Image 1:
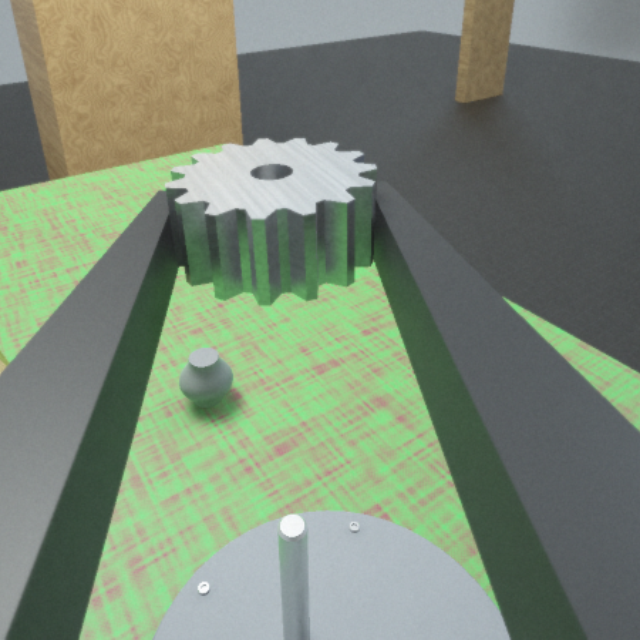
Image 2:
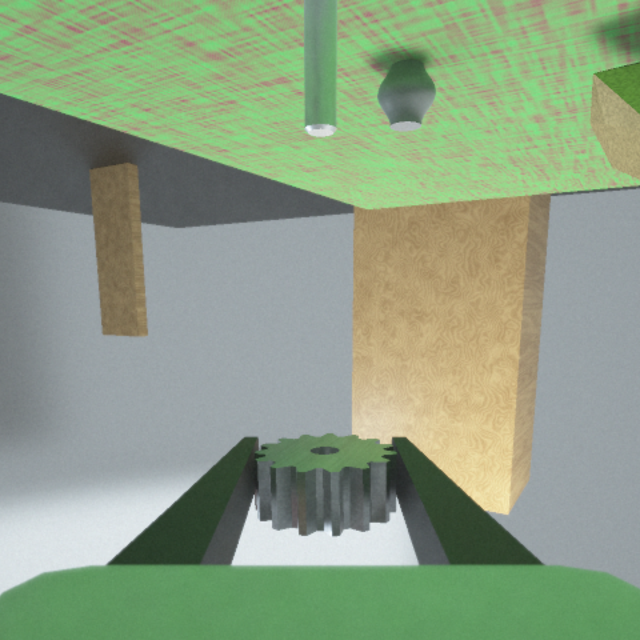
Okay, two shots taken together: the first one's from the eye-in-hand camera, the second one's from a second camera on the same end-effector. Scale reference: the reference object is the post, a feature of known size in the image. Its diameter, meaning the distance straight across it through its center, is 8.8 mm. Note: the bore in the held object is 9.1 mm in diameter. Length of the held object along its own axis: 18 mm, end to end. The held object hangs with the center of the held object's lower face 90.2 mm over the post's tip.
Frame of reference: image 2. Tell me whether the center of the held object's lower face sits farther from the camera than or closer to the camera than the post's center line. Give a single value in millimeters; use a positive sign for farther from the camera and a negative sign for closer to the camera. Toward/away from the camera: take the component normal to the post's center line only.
1

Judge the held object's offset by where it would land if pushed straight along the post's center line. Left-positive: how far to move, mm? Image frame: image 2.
1 mm

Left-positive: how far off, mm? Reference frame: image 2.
-1 mm
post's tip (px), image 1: [292, 525]
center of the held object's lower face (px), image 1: [276, 248]
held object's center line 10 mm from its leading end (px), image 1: [274, 207]
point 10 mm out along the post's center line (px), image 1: [291, 501]
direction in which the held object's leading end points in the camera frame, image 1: [0.04, 0.90, 0.44]
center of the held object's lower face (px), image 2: [324, 450]
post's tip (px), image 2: [320, 132]
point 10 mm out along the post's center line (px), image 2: [320, 171]
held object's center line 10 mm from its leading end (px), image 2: [325, 481]
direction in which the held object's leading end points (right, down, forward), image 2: [-0.02, -0.98, -0.18]
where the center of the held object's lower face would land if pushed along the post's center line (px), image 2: [324, 134]
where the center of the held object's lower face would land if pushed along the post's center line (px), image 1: [288, 522]
